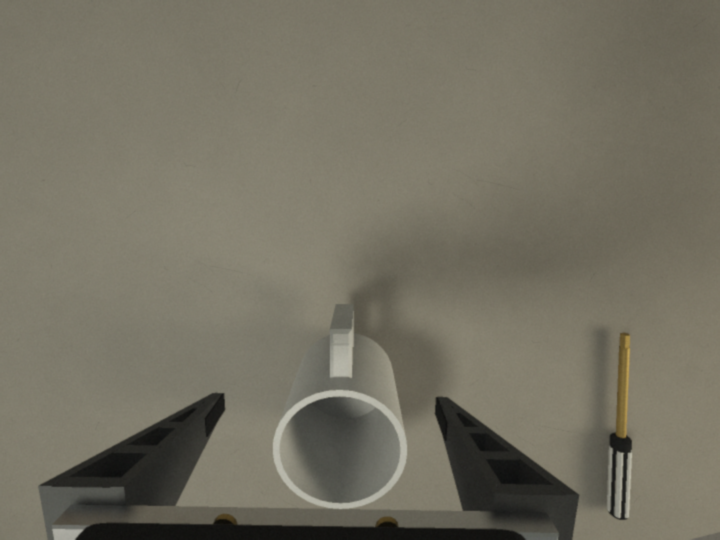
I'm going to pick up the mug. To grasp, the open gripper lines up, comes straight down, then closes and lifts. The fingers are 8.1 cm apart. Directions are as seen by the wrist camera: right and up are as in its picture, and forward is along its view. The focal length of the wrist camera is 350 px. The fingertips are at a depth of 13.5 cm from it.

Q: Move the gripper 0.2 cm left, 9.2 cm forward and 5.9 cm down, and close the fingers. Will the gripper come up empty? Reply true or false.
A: false

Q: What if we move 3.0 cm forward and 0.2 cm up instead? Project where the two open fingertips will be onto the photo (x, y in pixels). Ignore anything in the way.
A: [249, 374] and [421, 377]

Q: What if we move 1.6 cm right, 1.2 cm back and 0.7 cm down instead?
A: [257, 432] and [487, 436]
